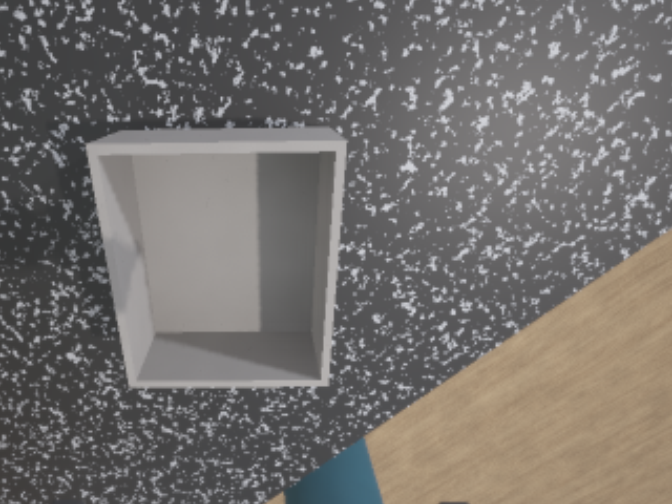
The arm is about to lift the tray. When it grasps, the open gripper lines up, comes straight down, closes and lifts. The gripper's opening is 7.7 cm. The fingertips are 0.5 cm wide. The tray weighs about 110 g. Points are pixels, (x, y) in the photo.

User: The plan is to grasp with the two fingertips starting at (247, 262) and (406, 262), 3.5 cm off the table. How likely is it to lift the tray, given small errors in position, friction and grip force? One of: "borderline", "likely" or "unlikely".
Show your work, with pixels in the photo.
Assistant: Way in: clear.
The fingers overlap it by 2.0 cm from their tips.
Width at the pads: 0.3 cm
Once gripped, the pads press on it head-on.
Weight: about 110 g
Center of mass: (227, 256), 4.9 cm horizontally from the middle of where it's gripped
The pads can hold that.
Answer: likely
